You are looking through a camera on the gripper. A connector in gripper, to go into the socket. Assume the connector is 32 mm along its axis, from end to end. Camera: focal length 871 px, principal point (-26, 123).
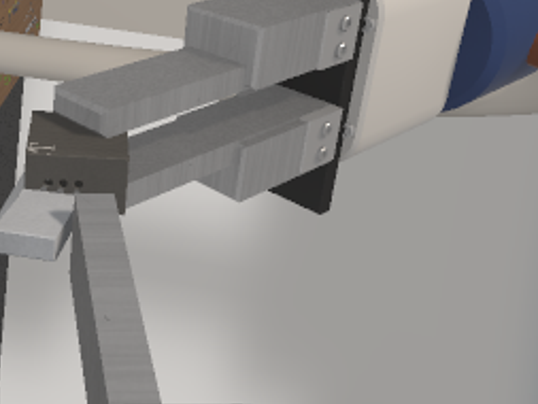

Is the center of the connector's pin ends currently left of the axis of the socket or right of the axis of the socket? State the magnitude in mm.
Left, 0.5 mm

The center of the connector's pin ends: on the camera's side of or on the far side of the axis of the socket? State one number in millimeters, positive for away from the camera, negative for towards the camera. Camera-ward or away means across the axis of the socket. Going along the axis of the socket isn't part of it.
-7.1

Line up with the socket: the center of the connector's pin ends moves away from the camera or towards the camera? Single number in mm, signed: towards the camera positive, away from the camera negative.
-7.1

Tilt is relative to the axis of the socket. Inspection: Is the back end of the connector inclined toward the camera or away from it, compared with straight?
The back end is inclined 11° toward the camera.

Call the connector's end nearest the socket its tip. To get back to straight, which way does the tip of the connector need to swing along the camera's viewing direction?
Toward the camera

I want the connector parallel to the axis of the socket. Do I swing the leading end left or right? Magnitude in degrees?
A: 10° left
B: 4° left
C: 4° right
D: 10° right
A

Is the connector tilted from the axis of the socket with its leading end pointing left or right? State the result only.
Right

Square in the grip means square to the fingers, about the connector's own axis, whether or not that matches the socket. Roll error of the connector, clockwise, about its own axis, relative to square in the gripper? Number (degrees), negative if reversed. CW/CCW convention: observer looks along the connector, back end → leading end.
3

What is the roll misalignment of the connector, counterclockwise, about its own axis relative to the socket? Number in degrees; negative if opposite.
0

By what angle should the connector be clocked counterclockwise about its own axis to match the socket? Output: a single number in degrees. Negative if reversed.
0
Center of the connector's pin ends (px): (60, 191)
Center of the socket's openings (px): (63, 183)
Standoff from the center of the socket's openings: 16.6 mm
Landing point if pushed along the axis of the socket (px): (63, 156)
